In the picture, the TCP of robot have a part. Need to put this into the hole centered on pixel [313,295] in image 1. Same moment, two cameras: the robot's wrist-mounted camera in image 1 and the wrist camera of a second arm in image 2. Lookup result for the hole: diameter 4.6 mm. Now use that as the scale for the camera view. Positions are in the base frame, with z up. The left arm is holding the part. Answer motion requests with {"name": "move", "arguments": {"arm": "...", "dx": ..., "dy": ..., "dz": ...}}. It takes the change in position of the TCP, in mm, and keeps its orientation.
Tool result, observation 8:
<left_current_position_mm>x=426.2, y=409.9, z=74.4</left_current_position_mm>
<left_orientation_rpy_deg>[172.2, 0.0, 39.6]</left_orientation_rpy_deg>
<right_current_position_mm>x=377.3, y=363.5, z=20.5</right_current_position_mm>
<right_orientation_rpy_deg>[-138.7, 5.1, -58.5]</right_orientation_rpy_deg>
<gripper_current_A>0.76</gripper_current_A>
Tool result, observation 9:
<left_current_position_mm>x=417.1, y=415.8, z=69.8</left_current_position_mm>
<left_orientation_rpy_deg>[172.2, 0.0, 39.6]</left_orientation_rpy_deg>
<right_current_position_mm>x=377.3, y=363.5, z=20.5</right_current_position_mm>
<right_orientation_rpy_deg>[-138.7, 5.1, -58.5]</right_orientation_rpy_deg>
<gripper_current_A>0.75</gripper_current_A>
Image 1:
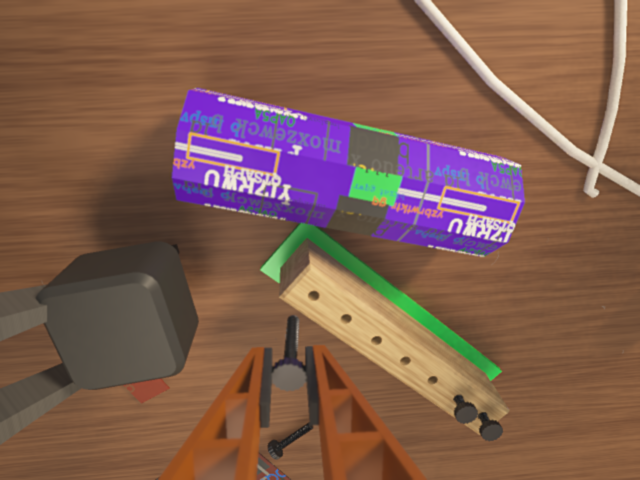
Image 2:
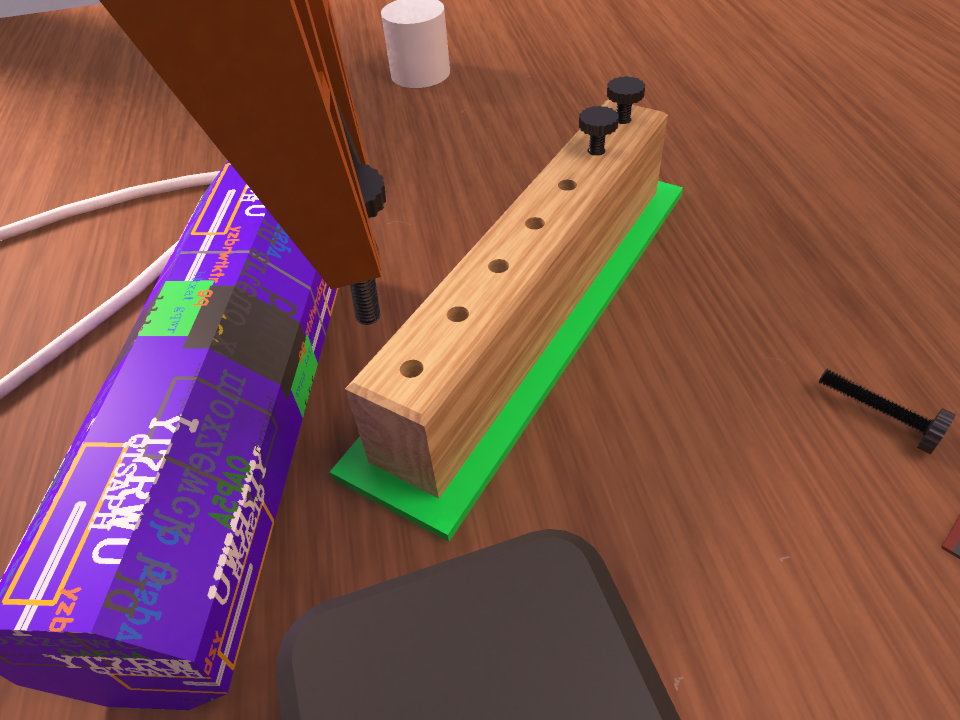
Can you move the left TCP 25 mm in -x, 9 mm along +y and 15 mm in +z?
{"name": "move", "arguments": {"arm": "left", "dx": -25.0, "dy": 9.0, "dz": 15.0}}
